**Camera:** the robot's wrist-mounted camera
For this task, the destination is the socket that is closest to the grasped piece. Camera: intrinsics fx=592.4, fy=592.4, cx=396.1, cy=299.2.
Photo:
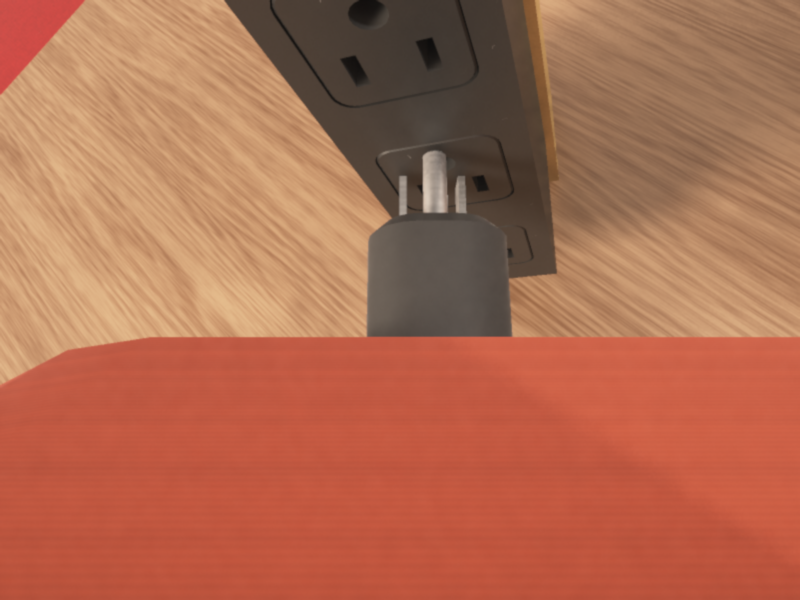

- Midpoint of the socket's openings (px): (448, 177)
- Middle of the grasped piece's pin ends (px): (432, 169)
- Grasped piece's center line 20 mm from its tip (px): (434, 256)
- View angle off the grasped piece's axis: 60°
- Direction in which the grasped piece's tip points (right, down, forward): [0.00, -0.95, 0.30]
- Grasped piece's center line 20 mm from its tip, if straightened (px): (434, 256)
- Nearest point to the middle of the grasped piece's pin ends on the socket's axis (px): (448, 180)
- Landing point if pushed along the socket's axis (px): (432, 166)
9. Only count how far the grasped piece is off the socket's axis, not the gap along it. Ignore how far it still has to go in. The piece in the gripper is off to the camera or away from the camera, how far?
To the camera, 5.0 mm.
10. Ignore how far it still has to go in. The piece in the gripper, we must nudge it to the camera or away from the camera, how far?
Away from the camera, 5.0 mm.
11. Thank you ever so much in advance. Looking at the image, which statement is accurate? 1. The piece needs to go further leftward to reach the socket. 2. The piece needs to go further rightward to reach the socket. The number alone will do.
2
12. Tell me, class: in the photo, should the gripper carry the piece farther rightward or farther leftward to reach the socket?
It should carry it farther rightward.
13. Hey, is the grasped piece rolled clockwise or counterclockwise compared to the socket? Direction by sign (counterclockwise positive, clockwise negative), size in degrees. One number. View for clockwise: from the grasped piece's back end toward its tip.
-18
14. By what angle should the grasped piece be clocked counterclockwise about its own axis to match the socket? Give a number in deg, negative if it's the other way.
18
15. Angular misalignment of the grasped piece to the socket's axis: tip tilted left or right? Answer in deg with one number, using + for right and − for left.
0
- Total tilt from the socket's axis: 0°
